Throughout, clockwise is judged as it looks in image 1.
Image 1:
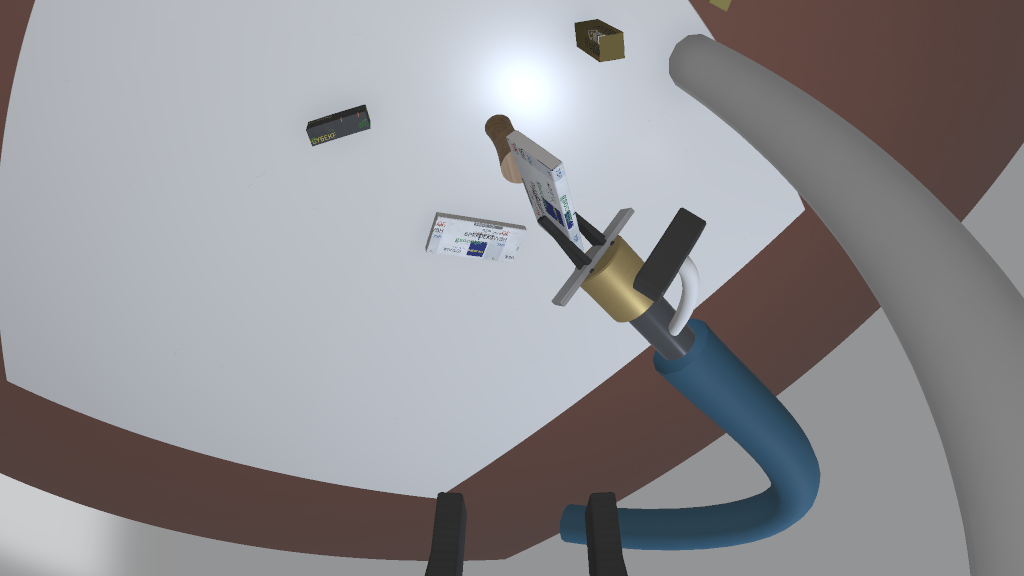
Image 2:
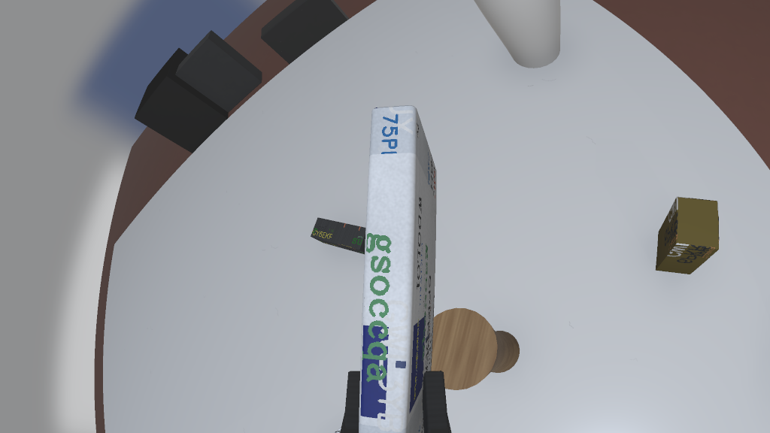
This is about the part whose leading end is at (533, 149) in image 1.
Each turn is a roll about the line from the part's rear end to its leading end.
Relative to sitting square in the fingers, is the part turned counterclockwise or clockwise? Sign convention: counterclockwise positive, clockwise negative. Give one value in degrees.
-12
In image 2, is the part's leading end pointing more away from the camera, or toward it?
away
